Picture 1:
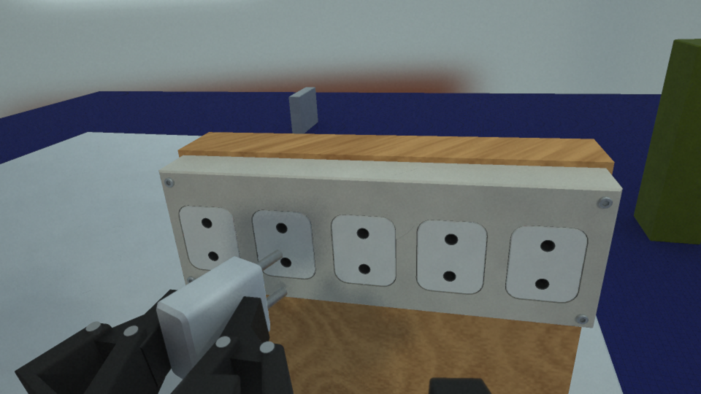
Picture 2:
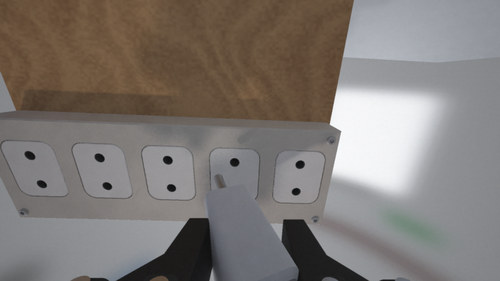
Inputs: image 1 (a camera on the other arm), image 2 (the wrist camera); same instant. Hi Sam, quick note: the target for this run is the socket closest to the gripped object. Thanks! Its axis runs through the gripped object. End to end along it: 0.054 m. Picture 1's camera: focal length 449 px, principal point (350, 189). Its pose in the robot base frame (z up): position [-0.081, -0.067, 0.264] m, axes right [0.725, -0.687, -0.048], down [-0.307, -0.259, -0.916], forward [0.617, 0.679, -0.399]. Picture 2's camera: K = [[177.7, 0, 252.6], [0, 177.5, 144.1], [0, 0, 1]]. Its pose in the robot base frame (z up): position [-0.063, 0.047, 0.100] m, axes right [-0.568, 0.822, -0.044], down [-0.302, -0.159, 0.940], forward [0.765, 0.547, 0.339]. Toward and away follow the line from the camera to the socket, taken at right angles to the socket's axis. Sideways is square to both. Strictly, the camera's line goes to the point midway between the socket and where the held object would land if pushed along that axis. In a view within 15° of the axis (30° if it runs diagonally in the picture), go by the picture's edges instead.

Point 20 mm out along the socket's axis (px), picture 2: (231, 196)
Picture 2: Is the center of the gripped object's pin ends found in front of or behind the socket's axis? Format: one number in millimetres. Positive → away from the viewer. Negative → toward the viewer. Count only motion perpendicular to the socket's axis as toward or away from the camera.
-0.2
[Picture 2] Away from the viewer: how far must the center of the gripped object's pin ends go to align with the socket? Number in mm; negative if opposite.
0.2
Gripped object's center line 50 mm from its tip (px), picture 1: (187, 340)
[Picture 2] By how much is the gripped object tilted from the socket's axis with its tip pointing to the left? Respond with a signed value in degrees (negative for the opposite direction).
20.9
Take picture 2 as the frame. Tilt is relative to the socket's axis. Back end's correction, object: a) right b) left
b
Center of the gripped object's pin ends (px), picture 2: (218, 193)
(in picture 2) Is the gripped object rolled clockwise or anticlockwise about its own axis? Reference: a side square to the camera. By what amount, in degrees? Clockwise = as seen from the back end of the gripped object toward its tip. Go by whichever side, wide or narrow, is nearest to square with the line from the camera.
Clockwise, 13.4 deg
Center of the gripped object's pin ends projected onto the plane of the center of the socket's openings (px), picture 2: (224, 174)
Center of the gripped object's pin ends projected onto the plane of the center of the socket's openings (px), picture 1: (296, 249)
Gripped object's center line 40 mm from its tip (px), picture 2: (245, 270)
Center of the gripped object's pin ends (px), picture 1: (281, 272)
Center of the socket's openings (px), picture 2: (234, 176)
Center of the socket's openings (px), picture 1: (283, 245)
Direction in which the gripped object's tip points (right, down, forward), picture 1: [0.56, -0.34, 0.76]
